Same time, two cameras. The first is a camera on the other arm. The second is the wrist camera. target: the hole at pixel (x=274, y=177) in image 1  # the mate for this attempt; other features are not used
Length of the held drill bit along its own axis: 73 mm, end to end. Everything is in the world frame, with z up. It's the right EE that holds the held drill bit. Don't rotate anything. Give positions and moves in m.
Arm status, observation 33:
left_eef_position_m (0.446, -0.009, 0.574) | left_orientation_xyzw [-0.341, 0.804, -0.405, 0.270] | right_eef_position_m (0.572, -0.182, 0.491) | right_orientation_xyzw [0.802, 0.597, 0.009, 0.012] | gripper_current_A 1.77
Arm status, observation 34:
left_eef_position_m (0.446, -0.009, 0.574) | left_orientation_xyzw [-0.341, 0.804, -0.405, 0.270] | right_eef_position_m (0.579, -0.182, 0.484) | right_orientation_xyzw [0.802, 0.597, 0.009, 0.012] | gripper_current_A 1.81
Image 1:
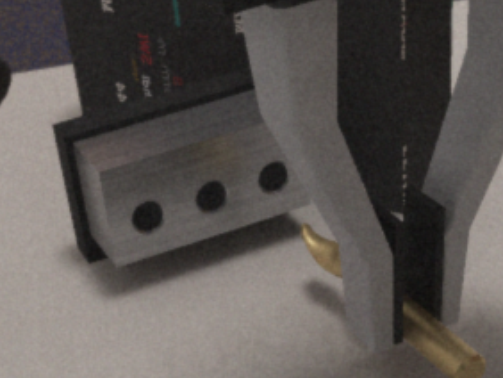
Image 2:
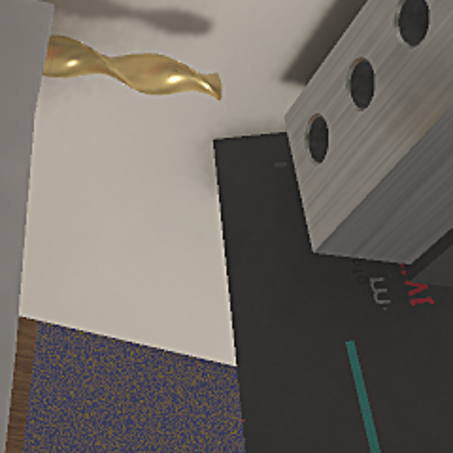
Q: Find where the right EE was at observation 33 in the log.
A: (0.572, -0.182, 0.491)
